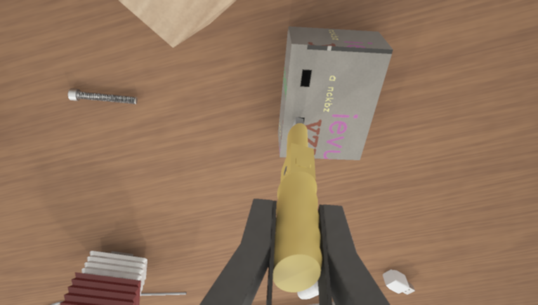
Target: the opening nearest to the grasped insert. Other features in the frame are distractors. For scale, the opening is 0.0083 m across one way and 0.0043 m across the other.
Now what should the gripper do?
Tilt the grasped insert's tail end 4 degrees right and 5 degrees away from the camera, pivoting on its tip. Roll it 11 degrees counterclockwise, as seen from its tail end. Move the grasped insert 1.0 mm right and 2.1 mm away from the camera. Then push it straight in.
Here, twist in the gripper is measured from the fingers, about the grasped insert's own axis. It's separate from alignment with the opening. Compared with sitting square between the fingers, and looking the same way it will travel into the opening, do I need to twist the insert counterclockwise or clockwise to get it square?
counterclockwise
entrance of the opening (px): (299, 124)
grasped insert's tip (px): (297, 124)
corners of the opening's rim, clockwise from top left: (296, 117), (304, 117), (302, 131), (294, 131)
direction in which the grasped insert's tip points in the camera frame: [0.07, -0.56, 0.82]
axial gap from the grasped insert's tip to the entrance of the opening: 2.6 mm
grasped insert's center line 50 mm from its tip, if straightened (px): (308, 201)
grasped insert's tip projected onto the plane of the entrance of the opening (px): (296, 121)
